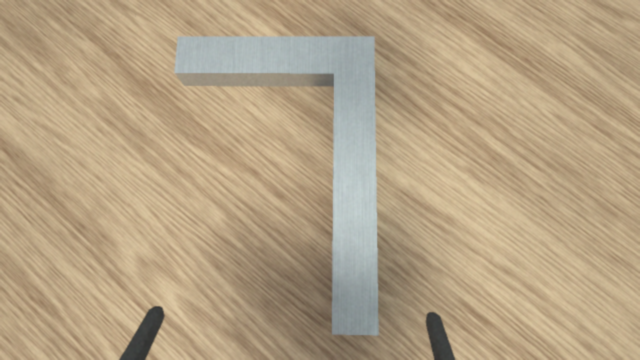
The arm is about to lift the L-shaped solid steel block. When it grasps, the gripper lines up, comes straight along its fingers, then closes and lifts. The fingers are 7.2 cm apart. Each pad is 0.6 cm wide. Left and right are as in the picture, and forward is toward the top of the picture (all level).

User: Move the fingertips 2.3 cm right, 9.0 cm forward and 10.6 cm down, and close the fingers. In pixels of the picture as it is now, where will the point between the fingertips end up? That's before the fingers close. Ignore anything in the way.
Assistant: (353, 130)

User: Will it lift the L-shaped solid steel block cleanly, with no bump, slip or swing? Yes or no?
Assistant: Yes

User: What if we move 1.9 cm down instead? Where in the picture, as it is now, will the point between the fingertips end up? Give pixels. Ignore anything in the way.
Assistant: (298, 309)

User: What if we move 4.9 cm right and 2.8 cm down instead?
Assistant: (446, 307)

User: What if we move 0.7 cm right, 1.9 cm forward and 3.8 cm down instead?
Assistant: (320, 250)

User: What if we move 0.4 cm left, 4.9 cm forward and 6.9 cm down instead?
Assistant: (300, 188)

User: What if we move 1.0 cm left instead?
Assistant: (258, 315)

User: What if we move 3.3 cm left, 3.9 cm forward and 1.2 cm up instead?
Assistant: (167, 169)

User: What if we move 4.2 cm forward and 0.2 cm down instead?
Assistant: (296, 168)
